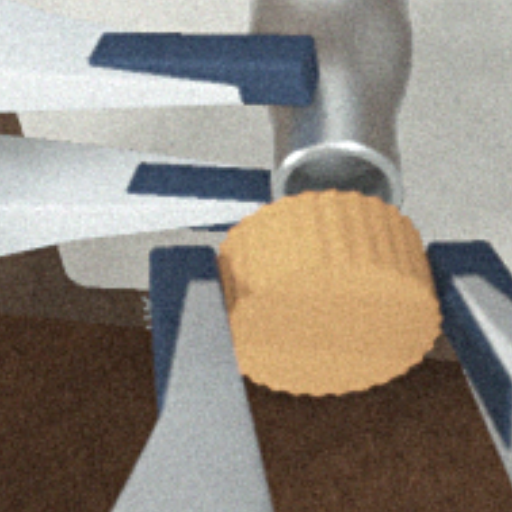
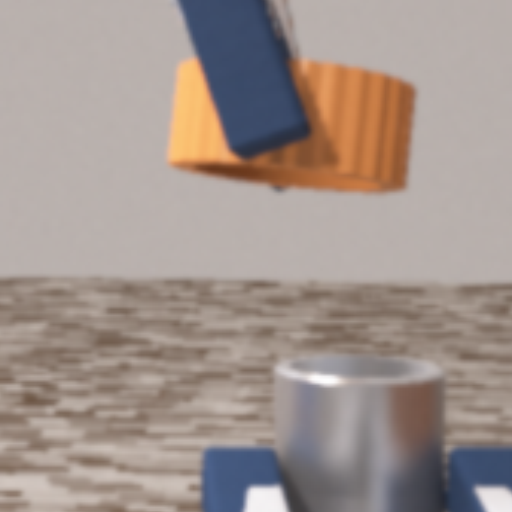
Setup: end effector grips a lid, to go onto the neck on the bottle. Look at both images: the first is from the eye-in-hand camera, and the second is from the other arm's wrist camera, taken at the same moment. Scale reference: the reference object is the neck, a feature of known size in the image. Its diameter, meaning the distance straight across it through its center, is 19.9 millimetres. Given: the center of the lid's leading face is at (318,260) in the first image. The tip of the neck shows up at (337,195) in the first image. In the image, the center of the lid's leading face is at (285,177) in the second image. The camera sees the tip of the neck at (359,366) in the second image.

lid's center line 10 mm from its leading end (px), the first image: (329,322)
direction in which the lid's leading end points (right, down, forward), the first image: [-0.02, -0.64, 0.77]
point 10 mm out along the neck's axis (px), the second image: (359,281)
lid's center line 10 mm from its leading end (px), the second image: (295,92)
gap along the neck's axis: 22.3 mm
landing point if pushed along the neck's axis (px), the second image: (284,369)
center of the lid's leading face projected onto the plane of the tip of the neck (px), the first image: (315,151)
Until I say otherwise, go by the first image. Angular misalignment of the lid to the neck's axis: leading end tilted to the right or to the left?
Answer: left
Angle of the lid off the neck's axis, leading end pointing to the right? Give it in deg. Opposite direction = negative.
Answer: -6
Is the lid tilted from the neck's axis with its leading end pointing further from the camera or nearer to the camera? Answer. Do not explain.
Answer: nearer
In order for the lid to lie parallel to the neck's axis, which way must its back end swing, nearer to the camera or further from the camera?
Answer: nearer
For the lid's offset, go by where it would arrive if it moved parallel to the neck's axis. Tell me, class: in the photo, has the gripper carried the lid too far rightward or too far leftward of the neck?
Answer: It has carried it too far leftward.
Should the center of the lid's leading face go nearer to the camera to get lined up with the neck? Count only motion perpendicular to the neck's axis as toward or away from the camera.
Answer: no
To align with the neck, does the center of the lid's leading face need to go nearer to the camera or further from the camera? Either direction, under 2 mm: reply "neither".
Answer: further
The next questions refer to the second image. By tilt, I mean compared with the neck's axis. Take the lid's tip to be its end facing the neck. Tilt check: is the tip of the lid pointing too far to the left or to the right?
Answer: left
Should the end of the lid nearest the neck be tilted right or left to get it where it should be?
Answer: right
